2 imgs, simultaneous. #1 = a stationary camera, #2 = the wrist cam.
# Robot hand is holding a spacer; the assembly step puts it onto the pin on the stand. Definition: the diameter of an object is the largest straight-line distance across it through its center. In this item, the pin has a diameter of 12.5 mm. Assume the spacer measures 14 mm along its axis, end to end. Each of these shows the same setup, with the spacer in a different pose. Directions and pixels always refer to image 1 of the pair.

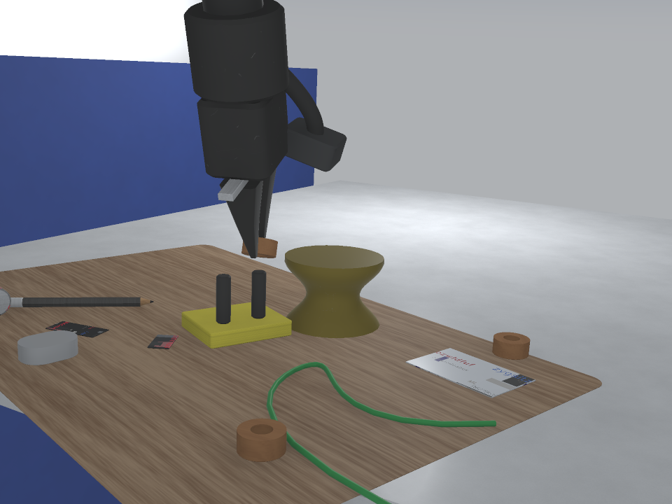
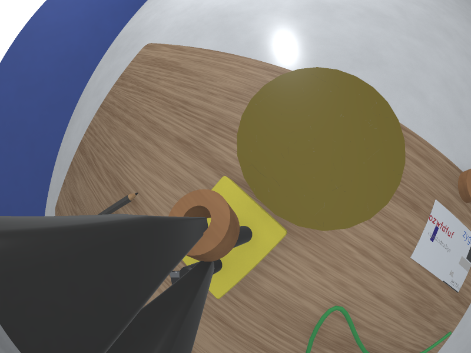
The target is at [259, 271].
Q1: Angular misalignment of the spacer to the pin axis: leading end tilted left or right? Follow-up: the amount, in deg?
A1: left, 6 degrees
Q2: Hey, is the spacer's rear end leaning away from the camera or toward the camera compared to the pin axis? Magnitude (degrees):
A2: away, 20 degrees
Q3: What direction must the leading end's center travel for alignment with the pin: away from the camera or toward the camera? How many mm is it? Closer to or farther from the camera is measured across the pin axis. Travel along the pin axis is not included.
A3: toward, 5.4 mm
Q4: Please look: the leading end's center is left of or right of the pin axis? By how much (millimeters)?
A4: left, 0.5 mm
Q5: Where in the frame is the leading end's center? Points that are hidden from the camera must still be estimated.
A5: [258, 255]
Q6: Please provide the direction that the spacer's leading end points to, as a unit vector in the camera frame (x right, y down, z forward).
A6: [-0.11, 0.99, -0.13]

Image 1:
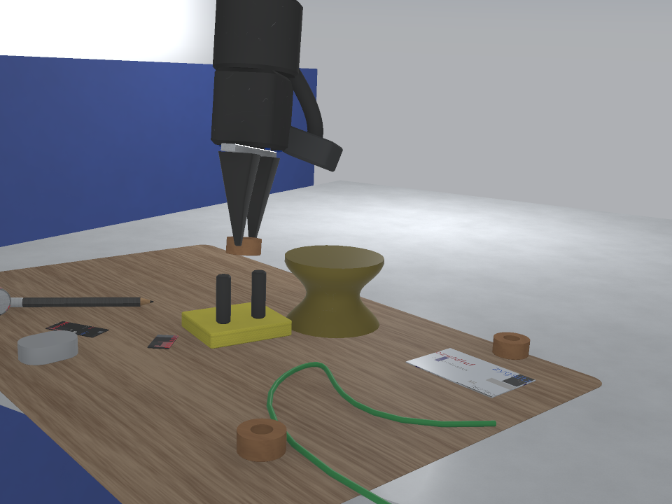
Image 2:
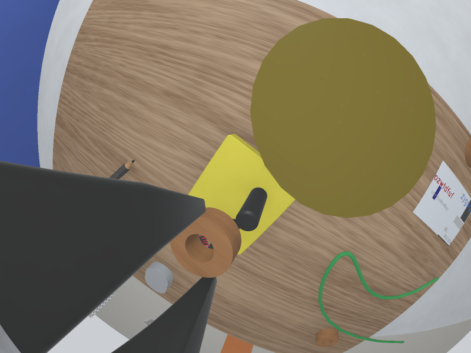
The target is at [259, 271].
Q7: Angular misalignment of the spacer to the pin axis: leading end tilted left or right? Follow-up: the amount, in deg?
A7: left, 3 degrees
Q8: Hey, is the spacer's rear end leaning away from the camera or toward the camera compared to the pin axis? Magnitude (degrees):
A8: away, 8 degrees
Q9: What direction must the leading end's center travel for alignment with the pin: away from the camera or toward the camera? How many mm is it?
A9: toward, 4.1 mm
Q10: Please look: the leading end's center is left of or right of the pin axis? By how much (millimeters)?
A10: left, 13.7 mm
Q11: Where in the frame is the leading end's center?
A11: [243, 253]
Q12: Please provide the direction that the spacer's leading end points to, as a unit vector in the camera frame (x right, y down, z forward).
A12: [-0.07, 0.99, 0.08]
